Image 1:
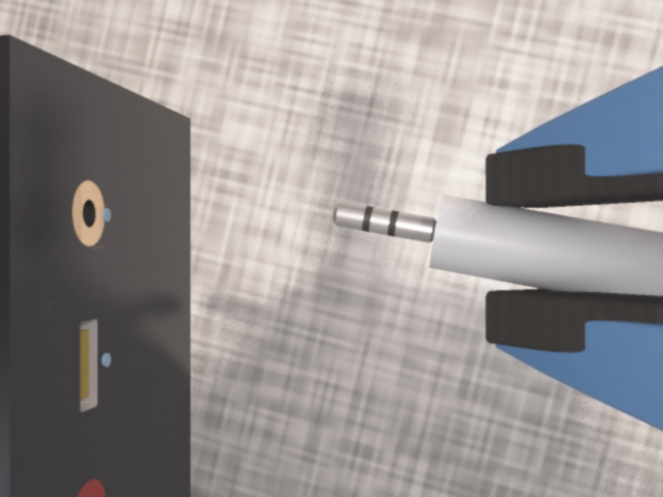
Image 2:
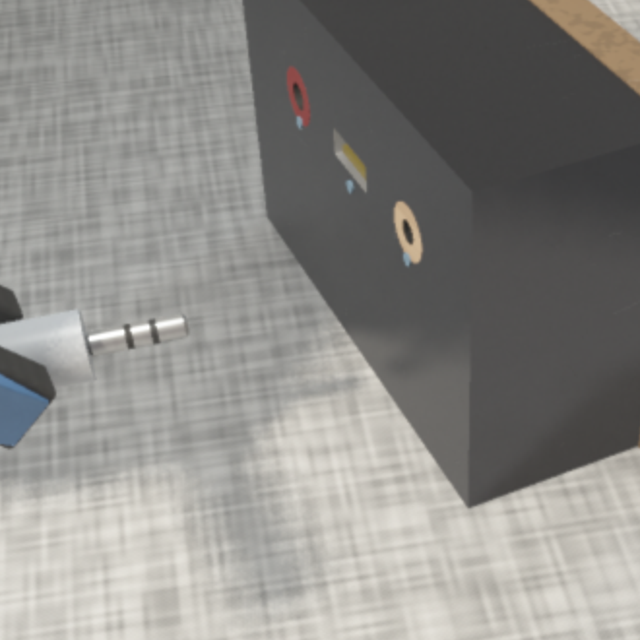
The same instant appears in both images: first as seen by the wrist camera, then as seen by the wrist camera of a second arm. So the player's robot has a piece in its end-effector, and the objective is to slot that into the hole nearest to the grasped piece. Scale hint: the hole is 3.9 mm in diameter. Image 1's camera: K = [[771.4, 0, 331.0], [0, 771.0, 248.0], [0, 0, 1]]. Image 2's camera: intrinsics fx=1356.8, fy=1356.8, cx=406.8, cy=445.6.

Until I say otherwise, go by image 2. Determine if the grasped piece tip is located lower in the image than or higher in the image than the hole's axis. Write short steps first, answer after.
Tip at (187, 324), hole at (408, 232)
Gap along the axis ≈ 34.0 mm
Pushed straight in, it lands at (408, 258)
Its miss has a component of 25.1 px toward the bottom of the picture
Scale that way ≈ 6.95 px/mm
Offset = 25.1 / 6.95 = 3.6 mm
Final answer: Lower
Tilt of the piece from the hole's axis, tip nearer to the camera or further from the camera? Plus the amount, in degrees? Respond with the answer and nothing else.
Nearer, 9 degrees
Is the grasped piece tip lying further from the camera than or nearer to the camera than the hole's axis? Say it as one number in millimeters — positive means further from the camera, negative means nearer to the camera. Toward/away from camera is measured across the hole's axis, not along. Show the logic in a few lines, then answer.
Image 2: tip at (187, 324), hole at (408, 232)
Image 1: tip at (334, 212), hole at (89, 213)
Let g be the gap along the axis, d the offset away from image 2's camera, and s the offset downward in image 2
s ≈ 3.6 mm
In image 2 it looks 33.0 mm out along the axis: 0.94 g + 0.33 d = 33.0
In image 1 it looks 0.2 mm across the axis (down is positive): 0.81 d - 0.59 s = 0.2
Solving: g = 34.1 mm, d = 2.9 mm
Final answer: +2.9
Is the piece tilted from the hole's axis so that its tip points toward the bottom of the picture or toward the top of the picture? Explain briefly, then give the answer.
Tip at (187, 324)
20 mm back along its center line: (43, 353)
If it were straight, that would be at (47, 367)
The difference has a component of 14.1 px toward the top of the picture
At about 7.42 px/mm, that's 14.1 / 7.42 = 1.9 mm
Its back end leans asin(1.9 / 20) = 5° that way, so its tip points toward the bottom of the picture
Final answer: Down
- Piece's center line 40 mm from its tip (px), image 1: (634, 266)
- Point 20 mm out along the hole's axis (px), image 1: (226, 212)
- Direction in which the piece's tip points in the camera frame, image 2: [0.97, -0.21, 0.15]
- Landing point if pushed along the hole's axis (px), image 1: (104, 214)
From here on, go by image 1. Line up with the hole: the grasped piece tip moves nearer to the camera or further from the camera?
Nearer
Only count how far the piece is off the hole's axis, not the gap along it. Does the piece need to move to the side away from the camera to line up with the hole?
No
